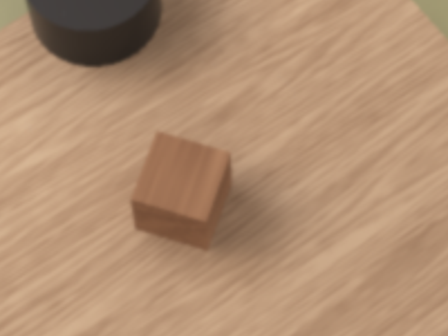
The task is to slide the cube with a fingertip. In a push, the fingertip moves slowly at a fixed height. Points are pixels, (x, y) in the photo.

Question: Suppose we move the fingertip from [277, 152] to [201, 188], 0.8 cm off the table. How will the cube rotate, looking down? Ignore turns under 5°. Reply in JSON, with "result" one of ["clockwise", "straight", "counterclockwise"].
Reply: {"result": "straight"}

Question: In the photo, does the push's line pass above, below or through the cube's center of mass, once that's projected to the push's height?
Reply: Through it

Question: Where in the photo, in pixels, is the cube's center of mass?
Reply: [182, 191]

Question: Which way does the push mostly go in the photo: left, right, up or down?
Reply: left
